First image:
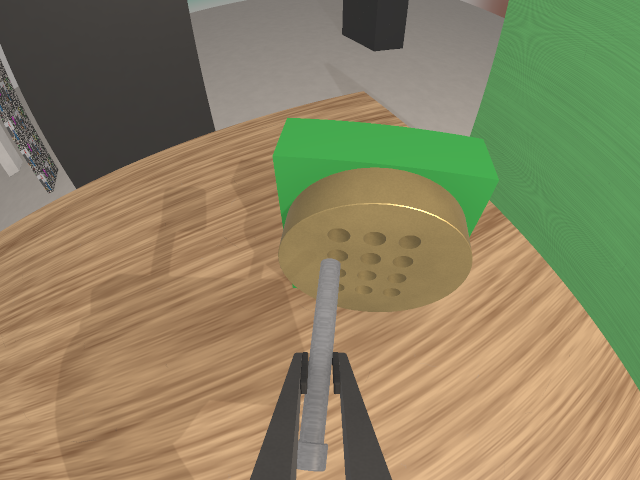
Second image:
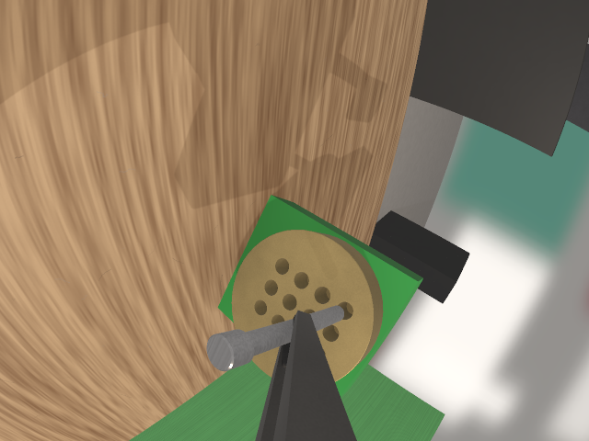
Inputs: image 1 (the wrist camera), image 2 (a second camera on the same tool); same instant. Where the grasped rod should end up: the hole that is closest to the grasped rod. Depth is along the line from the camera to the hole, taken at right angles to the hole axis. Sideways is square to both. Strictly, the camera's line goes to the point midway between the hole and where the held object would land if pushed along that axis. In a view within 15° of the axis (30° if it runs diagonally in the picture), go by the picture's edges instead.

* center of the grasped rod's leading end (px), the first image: (330, 263)
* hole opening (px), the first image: (338, 235)
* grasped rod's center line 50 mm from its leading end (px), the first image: (317, 383)
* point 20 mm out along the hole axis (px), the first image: (334, 273)
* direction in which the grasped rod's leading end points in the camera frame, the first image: [0.10, -0.81, 0.58]
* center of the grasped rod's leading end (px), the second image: (336, 313)
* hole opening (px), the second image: (344, 310)
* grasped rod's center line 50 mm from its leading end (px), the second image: (280, 333)
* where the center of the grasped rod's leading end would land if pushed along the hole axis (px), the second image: (347, 308)
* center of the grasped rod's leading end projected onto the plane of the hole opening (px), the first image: (334, 233)

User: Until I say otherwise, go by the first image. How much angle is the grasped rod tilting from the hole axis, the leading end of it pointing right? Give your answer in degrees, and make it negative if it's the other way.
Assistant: -1

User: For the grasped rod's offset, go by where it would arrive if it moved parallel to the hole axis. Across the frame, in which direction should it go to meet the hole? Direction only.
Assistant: right

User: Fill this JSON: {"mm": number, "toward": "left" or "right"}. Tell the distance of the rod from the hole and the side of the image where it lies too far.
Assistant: {"mm": 2, "toward": "left"}

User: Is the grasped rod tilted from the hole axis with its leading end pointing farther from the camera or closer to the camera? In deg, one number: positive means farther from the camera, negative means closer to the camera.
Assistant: -1
